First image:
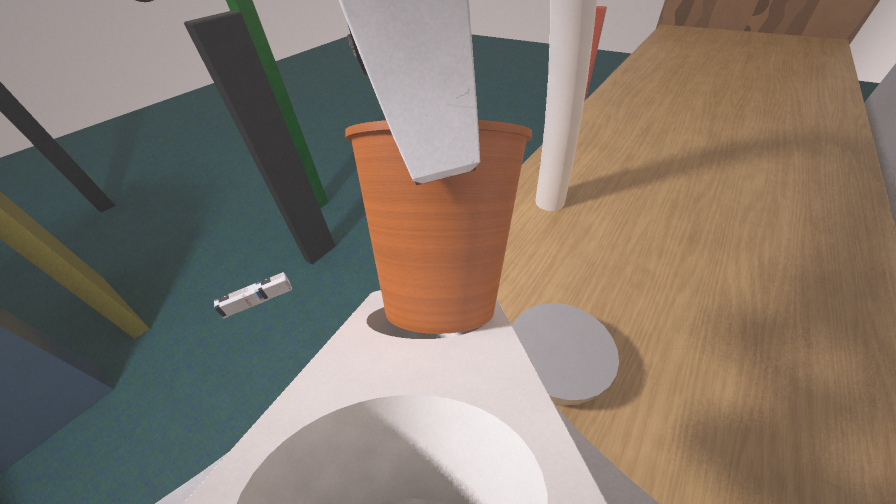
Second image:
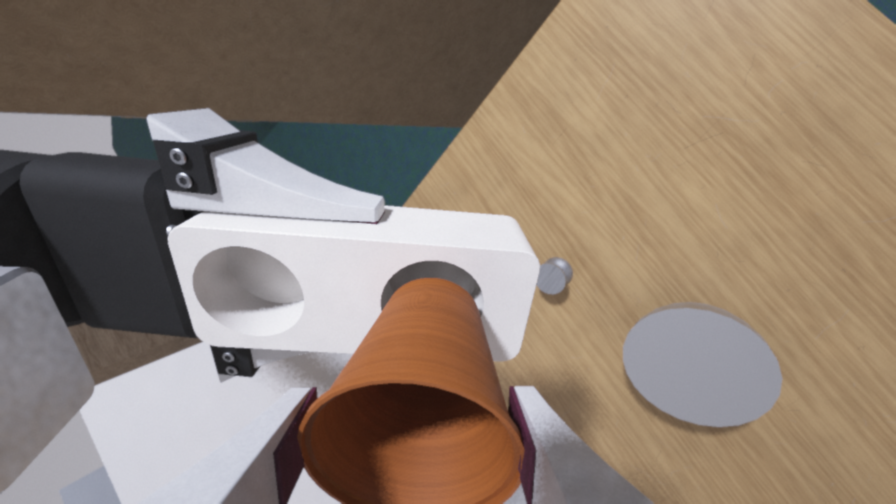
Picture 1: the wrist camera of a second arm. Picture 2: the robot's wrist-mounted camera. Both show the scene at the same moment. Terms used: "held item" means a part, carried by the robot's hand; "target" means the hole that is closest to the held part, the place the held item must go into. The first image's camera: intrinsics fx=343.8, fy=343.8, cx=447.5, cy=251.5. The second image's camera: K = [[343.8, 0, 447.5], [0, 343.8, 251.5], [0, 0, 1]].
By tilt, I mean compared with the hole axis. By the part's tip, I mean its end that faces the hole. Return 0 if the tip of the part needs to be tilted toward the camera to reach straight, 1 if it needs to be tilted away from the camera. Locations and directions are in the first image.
0
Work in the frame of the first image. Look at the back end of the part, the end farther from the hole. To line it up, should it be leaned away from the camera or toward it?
Away
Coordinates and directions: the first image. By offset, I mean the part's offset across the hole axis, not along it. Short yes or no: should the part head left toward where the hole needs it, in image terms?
Yes
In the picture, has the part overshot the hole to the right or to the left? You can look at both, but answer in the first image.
It has overshot to the right.
